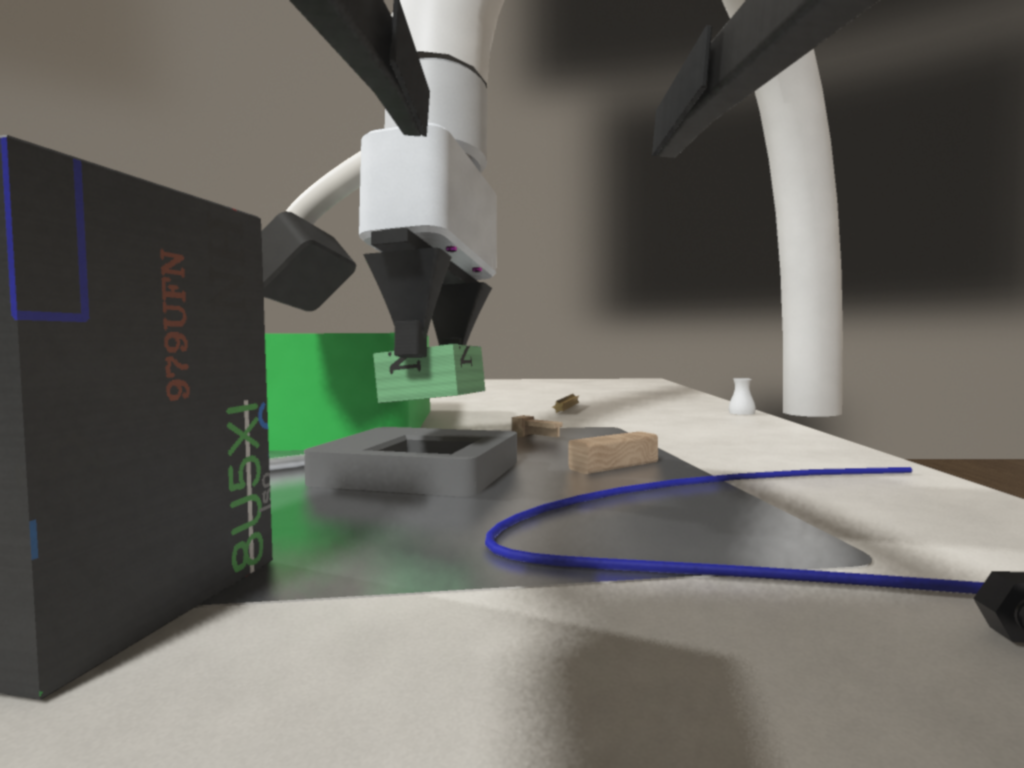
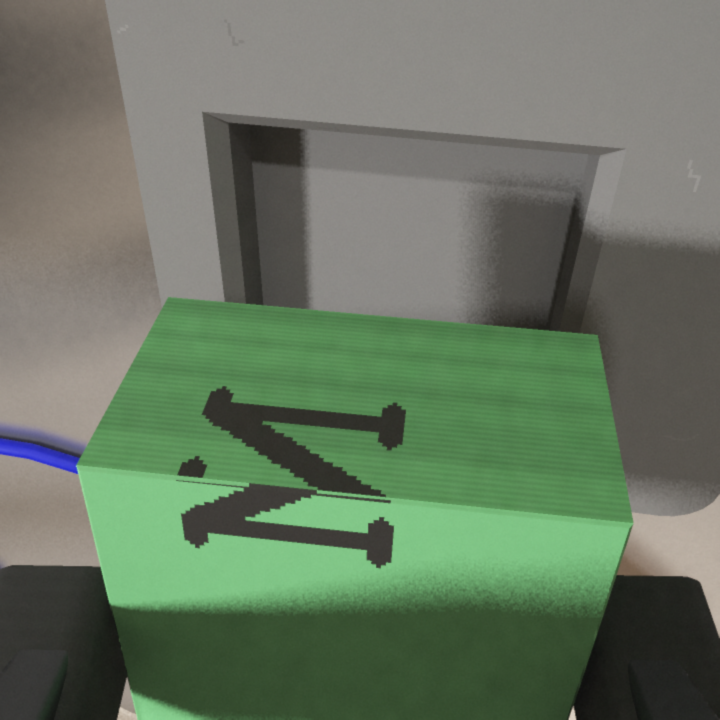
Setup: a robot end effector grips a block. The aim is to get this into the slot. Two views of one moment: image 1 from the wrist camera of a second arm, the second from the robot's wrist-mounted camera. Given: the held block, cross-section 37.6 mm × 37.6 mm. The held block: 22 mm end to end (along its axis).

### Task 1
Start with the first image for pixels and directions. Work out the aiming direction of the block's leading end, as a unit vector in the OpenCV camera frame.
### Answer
[0.10, 1.00, 0.00]
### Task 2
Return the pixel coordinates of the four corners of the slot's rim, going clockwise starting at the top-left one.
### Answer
(368, 449), (407, 435), (478, 438), (448, 453)
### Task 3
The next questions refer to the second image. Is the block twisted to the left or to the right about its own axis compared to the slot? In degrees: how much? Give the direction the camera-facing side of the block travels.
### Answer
0 degrees
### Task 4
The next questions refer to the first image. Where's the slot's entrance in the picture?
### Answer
(426, 443)
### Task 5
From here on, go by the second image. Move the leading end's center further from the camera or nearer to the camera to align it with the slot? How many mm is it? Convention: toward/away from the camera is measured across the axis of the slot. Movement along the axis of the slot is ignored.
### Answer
4.7 mm nearer
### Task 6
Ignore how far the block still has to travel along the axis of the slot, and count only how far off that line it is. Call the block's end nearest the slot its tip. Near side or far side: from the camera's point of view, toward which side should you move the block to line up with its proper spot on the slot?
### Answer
Near side
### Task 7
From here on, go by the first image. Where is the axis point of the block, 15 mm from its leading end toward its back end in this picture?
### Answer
(431, 364)
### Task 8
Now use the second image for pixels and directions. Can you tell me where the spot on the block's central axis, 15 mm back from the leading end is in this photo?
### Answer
(353, 589)
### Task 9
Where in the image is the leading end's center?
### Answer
(371, 468)
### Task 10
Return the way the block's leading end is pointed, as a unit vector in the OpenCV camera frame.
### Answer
[0.11, -0.60, 0.79]
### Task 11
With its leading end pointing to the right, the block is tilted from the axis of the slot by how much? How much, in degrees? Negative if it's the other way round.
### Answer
-1
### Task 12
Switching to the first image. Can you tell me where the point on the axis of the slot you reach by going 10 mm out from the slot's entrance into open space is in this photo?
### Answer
(425, 422)
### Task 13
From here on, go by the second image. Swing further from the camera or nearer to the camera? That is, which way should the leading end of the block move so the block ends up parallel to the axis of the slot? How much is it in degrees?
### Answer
6 degrees nearer
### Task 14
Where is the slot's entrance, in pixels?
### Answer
(398, 296)
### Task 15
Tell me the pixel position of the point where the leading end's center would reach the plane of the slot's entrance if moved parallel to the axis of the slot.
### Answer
(397, 327)
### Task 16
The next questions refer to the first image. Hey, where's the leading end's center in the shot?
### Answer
(434, 396)
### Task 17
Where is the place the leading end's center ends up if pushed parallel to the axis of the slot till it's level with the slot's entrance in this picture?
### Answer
(435, 444)
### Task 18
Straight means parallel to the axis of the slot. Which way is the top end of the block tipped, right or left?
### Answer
It's tipped left.
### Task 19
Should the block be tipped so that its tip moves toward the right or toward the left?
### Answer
Its tip should move toward the left.
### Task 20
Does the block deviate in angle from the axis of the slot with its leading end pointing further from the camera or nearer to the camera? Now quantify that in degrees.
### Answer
4 degrees nearer
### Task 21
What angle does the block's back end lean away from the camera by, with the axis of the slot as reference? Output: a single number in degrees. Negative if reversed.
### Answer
4
